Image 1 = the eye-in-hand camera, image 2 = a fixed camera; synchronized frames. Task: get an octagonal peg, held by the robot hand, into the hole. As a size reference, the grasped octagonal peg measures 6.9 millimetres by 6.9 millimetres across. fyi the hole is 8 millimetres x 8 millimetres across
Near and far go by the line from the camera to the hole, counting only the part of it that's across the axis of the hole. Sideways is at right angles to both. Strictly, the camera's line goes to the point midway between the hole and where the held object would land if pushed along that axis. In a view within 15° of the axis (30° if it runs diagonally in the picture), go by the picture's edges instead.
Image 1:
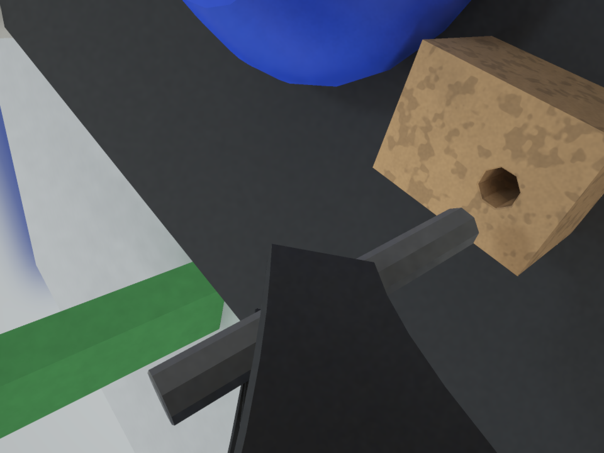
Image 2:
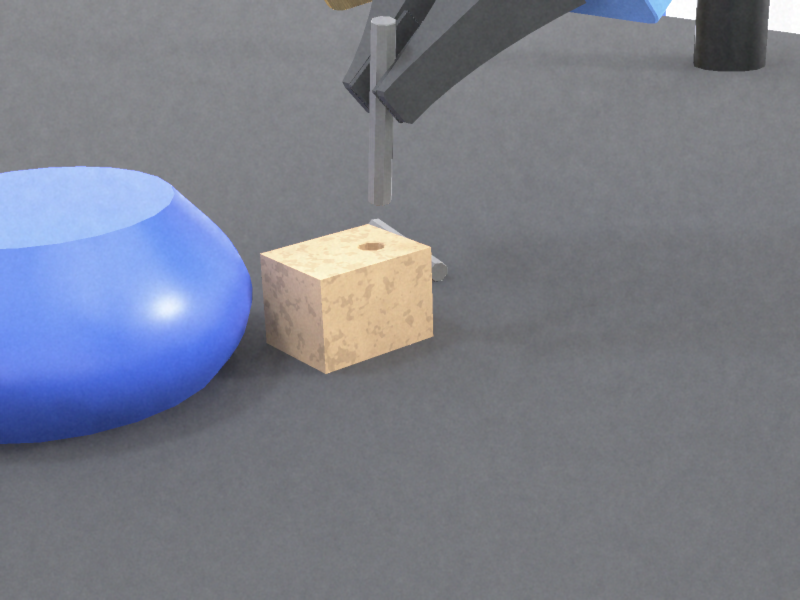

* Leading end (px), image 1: x=462, y=225
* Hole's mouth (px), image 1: x=497, y=188
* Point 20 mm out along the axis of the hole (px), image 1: x=443, y=215
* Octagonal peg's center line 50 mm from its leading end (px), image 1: x=213, y=367
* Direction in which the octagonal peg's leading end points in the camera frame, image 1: [0.82, -0.38, 0.44]
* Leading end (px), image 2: x=379, y=200
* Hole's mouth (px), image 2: x=371, y=246
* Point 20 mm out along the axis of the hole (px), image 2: x=368, y=184
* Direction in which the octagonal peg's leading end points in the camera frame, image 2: [-0.03, 0.84, 0.53]
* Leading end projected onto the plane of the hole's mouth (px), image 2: x=381, y=246
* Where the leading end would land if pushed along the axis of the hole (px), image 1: x=500, y=204

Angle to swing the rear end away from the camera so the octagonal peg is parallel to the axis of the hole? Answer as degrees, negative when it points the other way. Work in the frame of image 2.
11.2

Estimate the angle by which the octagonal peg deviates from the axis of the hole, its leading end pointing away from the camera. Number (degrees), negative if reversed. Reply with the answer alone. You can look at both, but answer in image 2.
11.2

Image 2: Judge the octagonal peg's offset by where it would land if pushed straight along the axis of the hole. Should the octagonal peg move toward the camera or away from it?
away

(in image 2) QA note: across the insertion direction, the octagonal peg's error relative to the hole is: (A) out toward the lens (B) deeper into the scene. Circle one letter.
A

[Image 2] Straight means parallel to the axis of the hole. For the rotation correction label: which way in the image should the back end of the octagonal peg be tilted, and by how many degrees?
Left, 3.0°

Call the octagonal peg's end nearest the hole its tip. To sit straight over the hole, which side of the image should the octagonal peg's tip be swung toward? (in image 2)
Right
